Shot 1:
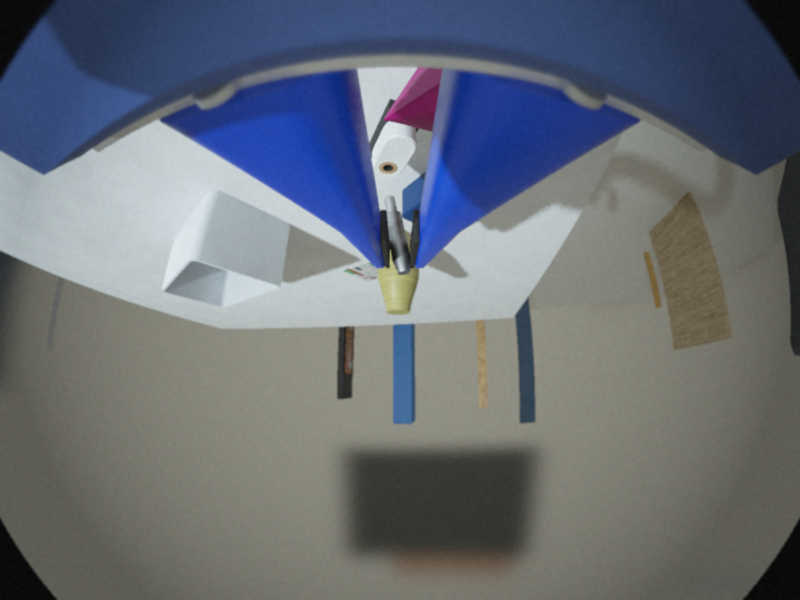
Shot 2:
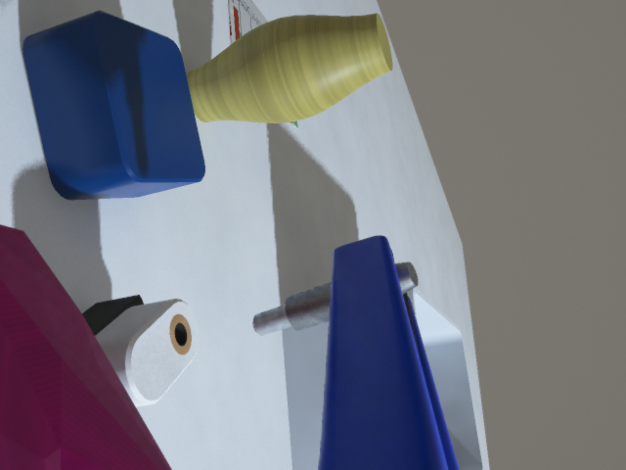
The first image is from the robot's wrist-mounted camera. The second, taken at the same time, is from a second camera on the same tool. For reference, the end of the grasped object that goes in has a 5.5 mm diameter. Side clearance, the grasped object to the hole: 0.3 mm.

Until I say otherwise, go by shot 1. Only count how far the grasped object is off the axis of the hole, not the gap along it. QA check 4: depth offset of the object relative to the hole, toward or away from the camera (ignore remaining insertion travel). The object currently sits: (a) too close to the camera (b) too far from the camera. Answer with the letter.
a
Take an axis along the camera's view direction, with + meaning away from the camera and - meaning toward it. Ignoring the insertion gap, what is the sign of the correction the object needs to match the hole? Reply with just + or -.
+
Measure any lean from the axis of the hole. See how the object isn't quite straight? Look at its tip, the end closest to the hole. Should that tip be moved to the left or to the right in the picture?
Right
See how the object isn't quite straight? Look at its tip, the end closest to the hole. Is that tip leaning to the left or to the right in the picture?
Left
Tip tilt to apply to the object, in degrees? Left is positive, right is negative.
-10°
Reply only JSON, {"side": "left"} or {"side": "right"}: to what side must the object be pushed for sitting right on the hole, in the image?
{"side": "left"}
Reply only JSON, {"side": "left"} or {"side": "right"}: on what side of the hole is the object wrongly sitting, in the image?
{"side": "right"}
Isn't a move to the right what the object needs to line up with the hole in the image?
No
